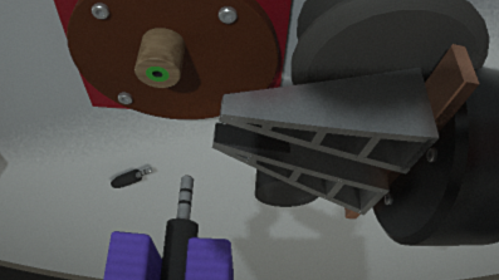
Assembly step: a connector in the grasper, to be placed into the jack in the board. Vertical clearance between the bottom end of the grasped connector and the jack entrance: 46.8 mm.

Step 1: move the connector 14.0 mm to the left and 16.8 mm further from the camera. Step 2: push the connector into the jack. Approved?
Not yet. Tilt the connector's rear end 2° further from the camera, pivoting on its tip. Then make that move, and push it straight in.
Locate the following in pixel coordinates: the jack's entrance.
(157, 74)
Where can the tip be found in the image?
(187, 177)
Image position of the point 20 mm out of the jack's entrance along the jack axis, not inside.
(148, 120)
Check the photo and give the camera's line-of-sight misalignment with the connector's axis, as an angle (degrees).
62
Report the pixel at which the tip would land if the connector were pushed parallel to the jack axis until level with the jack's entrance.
(202, 49)
